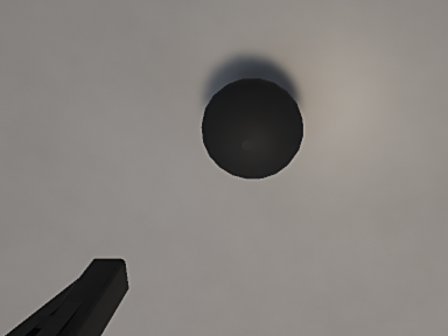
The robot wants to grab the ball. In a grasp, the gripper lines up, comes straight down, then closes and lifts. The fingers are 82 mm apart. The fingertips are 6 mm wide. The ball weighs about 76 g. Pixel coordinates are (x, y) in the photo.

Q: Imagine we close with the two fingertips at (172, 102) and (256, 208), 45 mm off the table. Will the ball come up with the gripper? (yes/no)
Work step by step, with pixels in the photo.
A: Way in: clear.
The fingers overlap it by 8 mm from their tips.
They meet a corner or a slope.
That's too steep for friction to hold.
Answer: no
